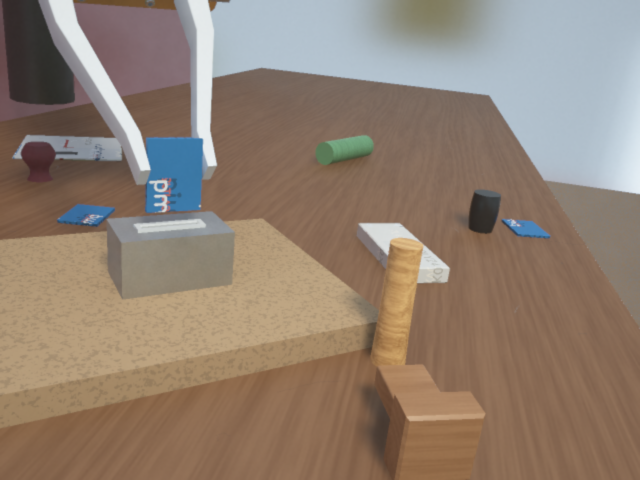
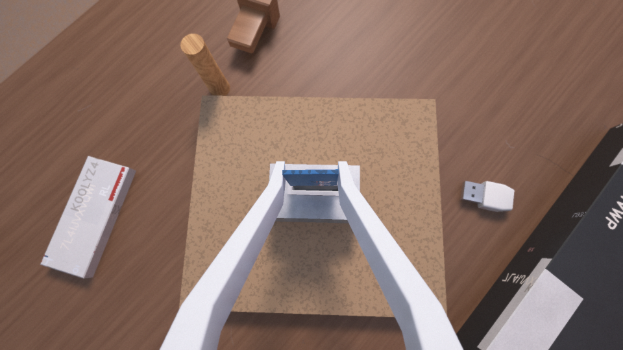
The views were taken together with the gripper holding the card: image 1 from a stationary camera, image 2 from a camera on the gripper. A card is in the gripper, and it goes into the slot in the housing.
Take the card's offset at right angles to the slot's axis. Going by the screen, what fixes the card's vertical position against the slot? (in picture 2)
Bring it lower

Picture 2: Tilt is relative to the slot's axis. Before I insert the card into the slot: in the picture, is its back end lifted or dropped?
Dropped

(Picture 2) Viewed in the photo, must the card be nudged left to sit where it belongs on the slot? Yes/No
No

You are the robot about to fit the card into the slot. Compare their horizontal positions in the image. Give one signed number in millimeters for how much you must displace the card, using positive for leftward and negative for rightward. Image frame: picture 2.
-1.0 mm
